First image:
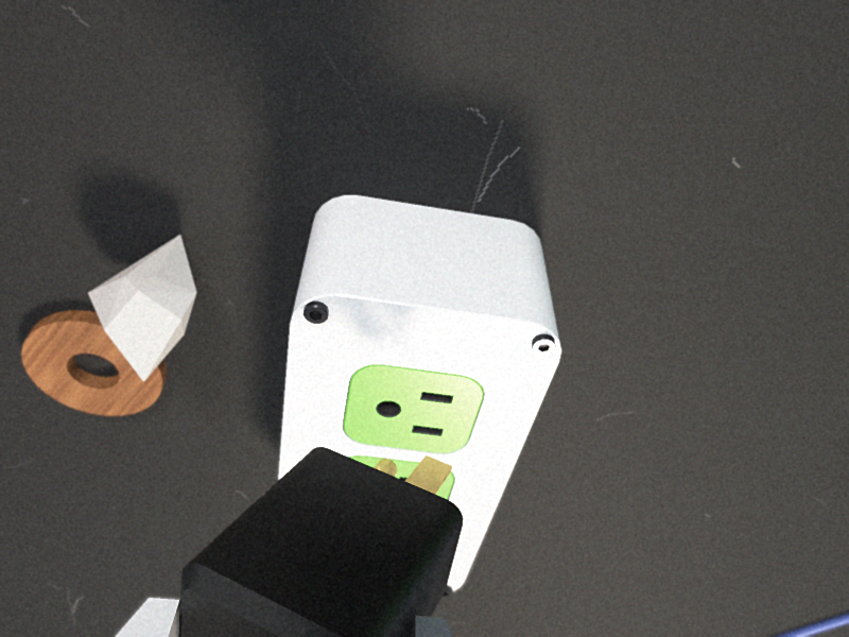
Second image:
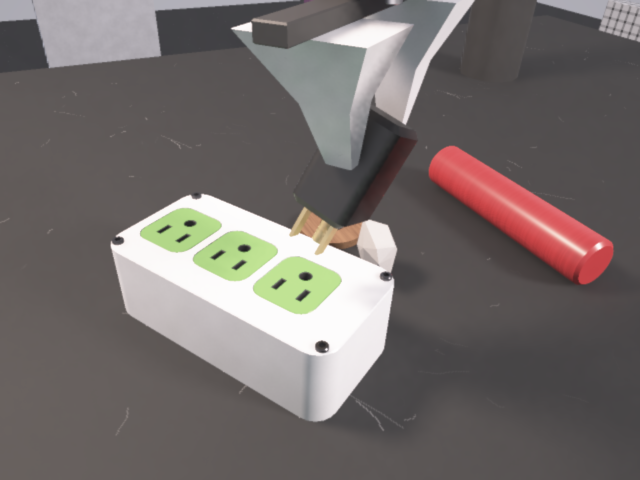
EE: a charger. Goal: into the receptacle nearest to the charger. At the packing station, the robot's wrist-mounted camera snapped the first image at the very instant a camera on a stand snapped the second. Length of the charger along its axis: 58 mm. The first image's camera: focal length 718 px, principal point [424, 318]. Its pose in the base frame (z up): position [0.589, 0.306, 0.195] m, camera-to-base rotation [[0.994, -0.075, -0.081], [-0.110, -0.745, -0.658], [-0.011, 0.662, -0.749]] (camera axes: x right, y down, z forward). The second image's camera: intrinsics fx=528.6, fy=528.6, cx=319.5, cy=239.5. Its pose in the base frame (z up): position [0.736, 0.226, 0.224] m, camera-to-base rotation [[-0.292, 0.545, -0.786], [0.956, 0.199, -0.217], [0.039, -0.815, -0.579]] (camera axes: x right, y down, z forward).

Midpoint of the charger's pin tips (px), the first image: [412, 476]
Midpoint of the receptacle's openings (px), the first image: [411, 412]
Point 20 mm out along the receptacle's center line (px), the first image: [409, 478]
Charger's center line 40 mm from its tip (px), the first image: [318, 596]
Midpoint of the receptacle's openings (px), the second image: [297, 283]
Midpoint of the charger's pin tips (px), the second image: [310, 243]
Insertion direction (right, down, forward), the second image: [-0.04, 0.81, 0.58]
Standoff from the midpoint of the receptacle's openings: 23.6 mm
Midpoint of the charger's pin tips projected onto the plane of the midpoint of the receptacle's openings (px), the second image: [309, 288]
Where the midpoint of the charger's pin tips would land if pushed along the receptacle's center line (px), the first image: [414, 396]
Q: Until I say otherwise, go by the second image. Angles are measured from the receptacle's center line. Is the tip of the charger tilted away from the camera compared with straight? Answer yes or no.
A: no
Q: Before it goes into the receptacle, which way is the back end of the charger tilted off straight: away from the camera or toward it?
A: The back end is tilted 14° away from the camera.
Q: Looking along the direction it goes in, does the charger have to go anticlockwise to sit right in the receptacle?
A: No
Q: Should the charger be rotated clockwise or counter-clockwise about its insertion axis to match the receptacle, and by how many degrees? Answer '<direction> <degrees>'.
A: clockwise 3
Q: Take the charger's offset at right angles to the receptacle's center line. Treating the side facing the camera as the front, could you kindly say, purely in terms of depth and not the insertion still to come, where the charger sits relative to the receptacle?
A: In front of it
